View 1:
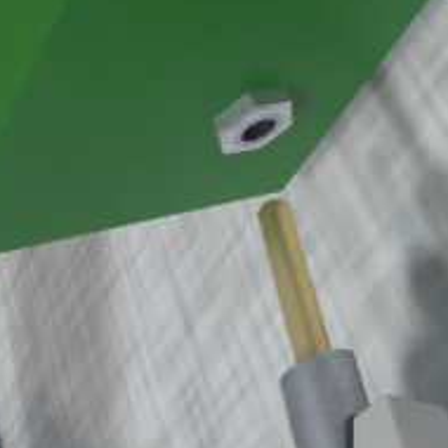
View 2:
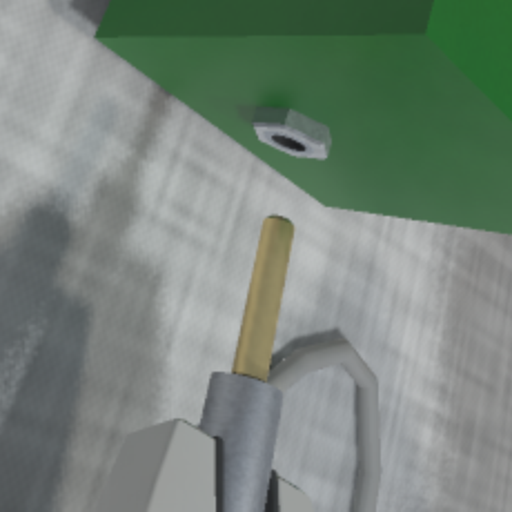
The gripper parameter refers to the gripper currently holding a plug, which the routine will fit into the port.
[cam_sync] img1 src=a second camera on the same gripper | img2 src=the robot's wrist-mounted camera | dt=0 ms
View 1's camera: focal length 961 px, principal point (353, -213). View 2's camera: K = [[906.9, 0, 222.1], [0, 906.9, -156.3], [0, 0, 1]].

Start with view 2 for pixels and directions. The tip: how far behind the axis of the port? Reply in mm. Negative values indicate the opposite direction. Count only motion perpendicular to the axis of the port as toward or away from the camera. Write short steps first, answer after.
View 2: tip at (280, 219), port at (288, 142)
View 1: tip at (272, 205), port at (258, 130)
Let g be the gap along the axis, d the offset away from view 2's camera, and s the offset to the right in view 2
s ≈ 1.8 mm
In view 2 it looks 8.8 mm out along the axis: 0.96 g + 0.28 d = 8.8
In view 1 it looks -2.0 mm across the axis (right is positive): 0.98 d - 0.19 s = -2.0
Solving: g = 9.7 mm, d = -1.7 mm
Answer: -1.7
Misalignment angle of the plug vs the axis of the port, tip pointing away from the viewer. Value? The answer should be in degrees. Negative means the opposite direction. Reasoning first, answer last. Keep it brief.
If it were straight, the plug would be seen about 78° from end-on
It's seen about 72° from end-on
Its rear end leans 78 - 72 = 6° toward the viewer, so its tip points away from the viewer
Answer: 6
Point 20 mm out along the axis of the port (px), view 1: (326, 284)
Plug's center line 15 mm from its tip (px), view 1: (308, 338)
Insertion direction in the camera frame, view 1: [-0.44, -0.65, 0.62]
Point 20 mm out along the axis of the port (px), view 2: (238, 304)
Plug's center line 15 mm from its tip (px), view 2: (253, 354)
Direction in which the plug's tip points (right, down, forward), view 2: [0.24, -0.74, 0.63]
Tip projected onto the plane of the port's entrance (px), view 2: (302, 143)
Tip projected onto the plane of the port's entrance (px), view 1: (241, 133)
